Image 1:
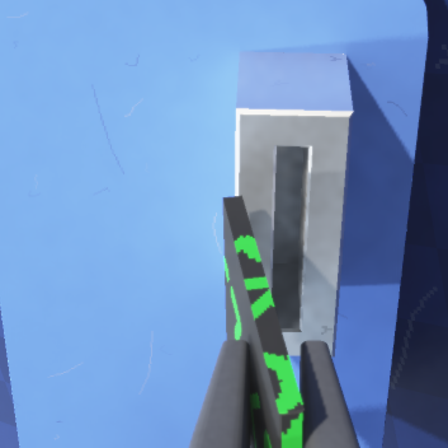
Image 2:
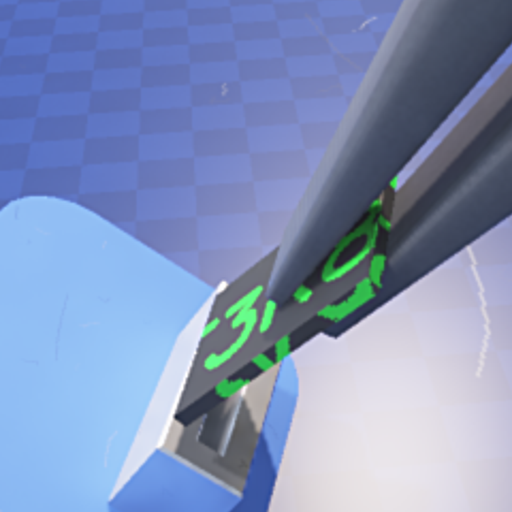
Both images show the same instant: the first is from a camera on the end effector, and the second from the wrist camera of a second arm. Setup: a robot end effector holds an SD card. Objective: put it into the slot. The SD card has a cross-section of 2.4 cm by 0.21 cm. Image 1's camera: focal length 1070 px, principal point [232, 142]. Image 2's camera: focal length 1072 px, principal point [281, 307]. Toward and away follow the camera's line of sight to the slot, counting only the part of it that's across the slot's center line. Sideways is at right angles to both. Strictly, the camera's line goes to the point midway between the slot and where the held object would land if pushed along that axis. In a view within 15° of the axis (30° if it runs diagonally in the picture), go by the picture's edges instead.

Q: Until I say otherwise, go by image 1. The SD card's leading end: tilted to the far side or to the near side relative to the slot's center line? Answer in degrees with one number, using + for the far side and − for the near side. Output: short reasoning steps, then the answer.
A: If it were straight, the SD card would be seen about 39° from end-on
It's seen about 39° from end-on
Its tail end leans 39 - 39 = 0°
So: 0
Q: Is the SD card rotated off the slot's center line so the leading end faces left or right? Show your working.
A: Leading end at [233, 284]
20 mm back along its center line: [265, 413]
If it were straight, that would be at [227, 417]
The difference has a component of 38.7 px right
At about 10.4 px/mm, that's 38.7 / 10.4 = 3.7 mm
Its tail end leans asin(3.7 / 20) = 11° that way, so its leading end points left
So: left
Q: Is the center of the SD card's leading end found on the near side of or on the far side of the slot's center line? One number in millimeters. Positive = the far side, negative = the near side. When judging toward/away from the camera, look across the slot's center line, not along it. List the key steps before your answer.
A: Image 1: leading end at [233, 284], slot at [288, 244]
Image 2: leading end at [200, 357], slot at [233, 379]
Let g be the gap along the axis, d the offset away from image 1's camera, and s the offset to the right in image 1
s ≈ -6.1 mm
In image 1 it looks 4.5 mm out along the axis: 0.6 g + 0.8 d + 0.03 s = 4.5
In image 2 it looks -0.8 mm out along the axis: 0.75 g - 0.63 d + 0.18 s = -0.8
Solving: g = 3.3 mm, d = 3.4 mm
So: 3.4
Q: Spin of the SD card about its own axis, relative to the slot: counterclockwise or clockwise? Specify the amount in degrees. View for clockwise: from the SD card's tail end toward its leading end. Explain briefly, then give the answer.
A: Across its leading end, its midline runs from [224, 285] to [243, 283]
Matched to the slot, that would run from [224, 285] to [243, 284]
So it's rolled about 1° counterclockwise
So: 1° counterclockwise
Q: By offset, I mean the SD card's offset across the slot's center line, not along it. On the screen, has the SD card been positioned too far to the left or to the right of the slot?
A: It has been positioned too far to the left.
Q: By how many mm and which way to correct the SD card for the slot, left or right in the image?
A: 6.1 mm right
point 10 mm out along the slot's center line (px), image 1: [289, 301]
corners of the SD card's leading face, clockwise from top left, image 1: [222, 196], [241, 194], [244, 364], [226, 366]
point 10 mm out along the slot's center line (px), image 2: [273, 334]
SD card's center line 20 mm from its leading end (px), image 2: [309, 276]
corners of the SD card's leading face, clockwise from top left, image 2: [214, 295], [225, 305], [184, 428], [171, 417]
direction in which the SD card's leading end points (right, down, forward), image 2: [-0.68, 0.50, 0.54]
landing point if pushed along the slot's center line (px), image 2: [188, 372]
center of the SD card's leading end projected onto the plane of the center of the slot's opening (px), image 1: [234, 266]
